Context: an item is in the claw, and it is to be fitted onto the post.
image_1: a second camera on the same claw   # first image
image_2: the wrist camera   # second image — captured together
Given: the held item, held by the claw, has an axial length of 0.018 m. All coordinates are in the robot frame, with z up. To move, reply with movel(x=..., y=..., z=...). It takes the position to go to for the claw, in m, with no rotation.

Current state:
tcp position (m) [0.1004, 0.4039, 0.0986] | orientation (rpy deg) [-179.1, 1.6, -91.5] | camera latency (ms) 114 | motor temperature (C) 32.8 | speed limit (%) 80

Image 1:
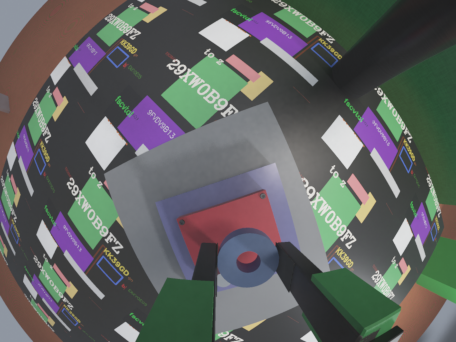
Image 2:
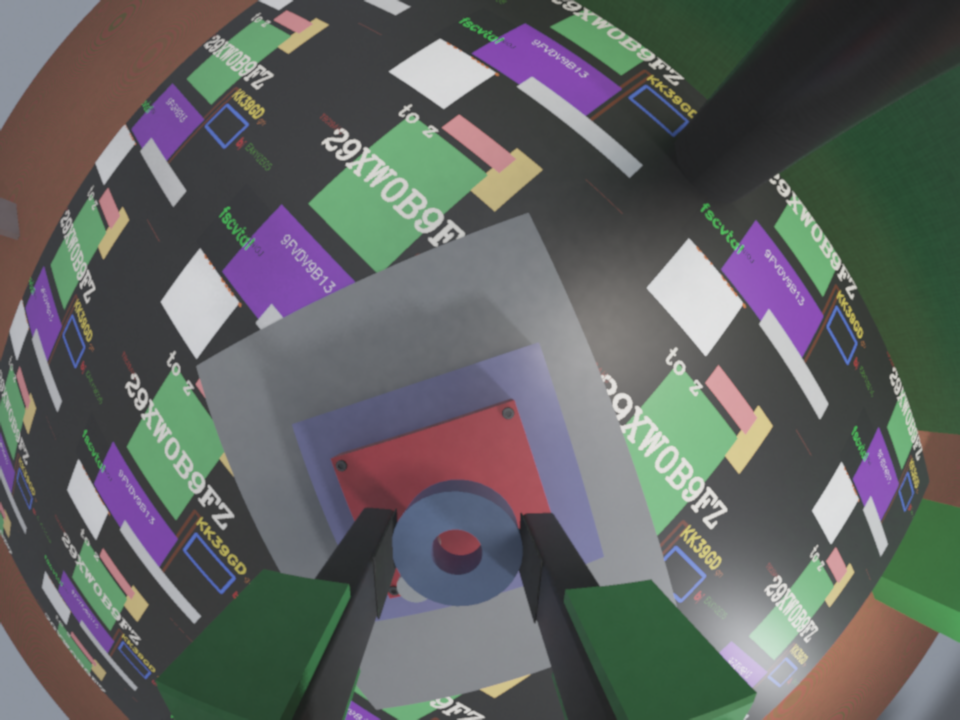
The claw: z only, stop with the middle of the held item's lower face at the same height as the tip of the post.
movel(x=0.1004, y=0.4039, z=0.0963)
